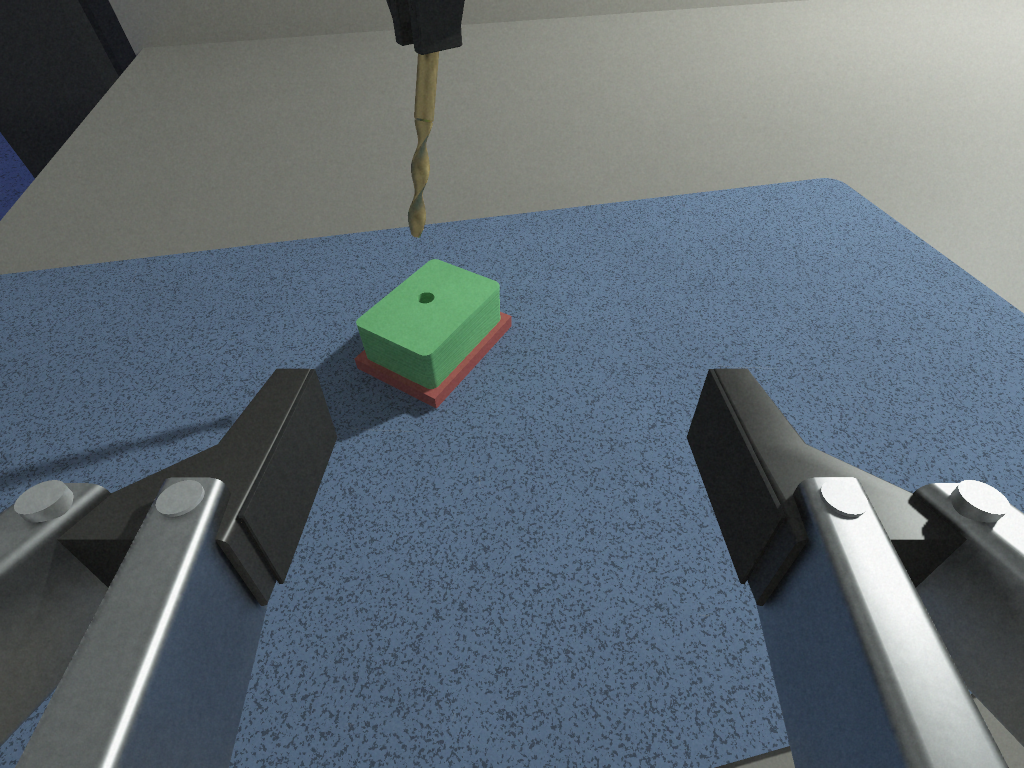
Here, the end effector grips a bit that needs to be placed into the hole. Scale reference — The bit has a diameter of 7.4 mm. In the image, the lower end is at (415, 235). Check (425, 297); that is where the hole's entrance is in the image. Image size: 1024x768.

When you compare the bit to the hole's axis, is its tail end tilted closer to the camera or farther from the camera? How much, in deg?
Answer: Farther, 18°

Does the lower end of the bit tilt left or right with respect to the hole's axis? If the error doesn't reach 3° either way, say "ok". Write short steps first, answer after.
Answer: Lower end at (415, 235)
50 mm back along its center line: (425, 99)
If it were straight, that would be at (393, 106)
The difference has a component of 33.7 px right
At about 2.82 px/mm, that's 33.7 / 2.82 = 12.0 mm
Its tail end leans asin(12.0 / 50) = 14° that way, so its lower end points left
Answer: Left

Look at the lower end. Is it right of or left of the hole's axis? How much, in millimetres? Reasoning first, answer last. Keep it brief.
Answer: Lower end at (415, 235), hole at (425, 297)
Gap along the axis ≈ 33.4 mm
Pushed straight in, it lands at (426, 298)
Its miss has a component of 0.4 px right
Scale that way ≈ 2.15 px/mm
Offset = 0.4 / 2.15 = 0.2 mm
Answer: Right, 0.2 mm
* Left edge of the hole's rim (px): (417, 299)
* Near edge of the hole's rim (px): (426, 303)
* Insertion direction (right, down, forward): [0.01, 0.66, 0.75]
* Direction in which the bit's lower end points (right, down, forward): [-0.16, 0.87, 0.46]
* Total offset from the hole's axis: 0.6 mm
